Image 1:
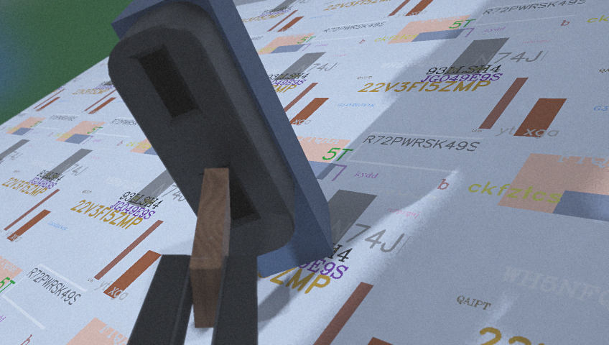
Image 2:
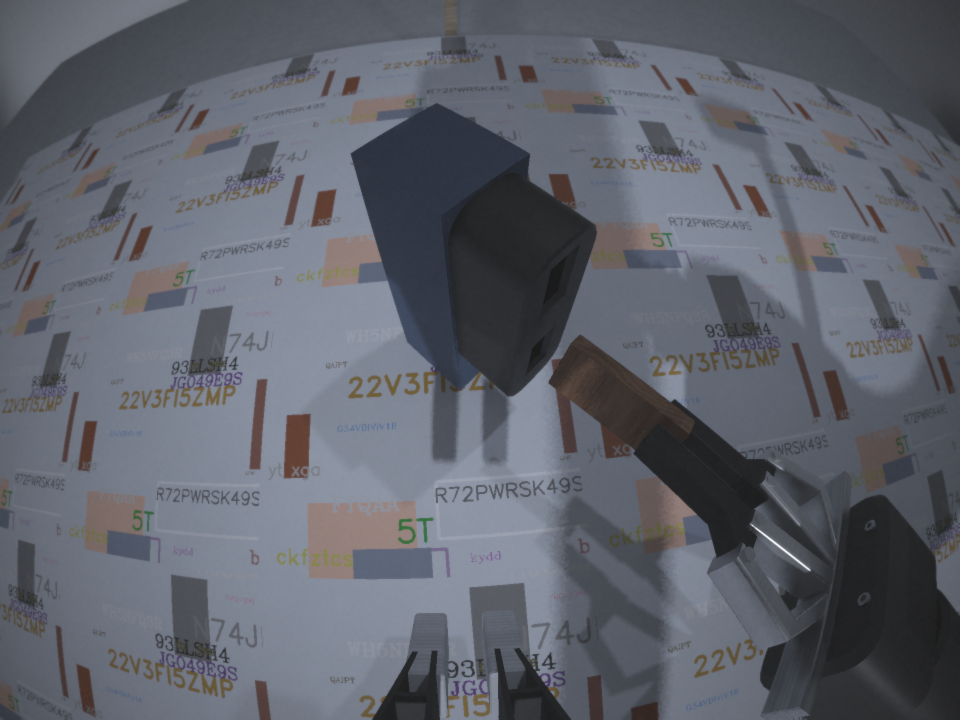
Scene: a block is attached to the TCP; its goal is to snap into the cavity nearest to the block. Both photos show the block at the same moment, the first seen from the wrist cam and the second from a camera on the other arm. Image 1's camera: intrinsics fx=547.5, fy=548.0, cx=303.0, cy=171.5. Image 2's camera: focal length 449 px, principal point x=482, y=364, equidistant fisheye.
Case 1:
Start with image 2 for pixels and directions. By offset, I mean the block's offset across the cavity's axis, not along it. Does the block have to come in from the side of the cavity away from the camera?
No
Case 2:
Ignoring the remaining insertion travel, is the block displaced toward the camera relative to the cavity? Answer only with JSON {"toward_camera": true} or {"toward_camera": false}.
{"toward_camera": true}
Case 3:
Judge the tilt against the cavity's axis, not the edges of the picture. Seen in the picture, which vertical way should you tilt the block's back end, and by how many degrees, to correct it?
Down, 3°
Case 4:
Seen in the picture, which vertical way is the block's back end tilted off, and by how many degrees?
Up, 3°
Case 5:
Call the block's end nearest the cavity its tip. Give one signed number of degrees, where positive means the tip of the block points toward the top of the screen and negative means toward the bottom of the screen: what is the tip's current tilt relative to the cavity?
-3
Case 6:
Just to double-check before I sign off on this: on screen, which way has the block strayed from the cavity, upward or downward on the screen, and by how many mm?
Upward, 4 mm
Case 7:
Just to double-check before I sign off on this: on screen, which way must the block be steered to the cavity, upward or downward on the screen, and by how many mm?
Downward, 4 mm
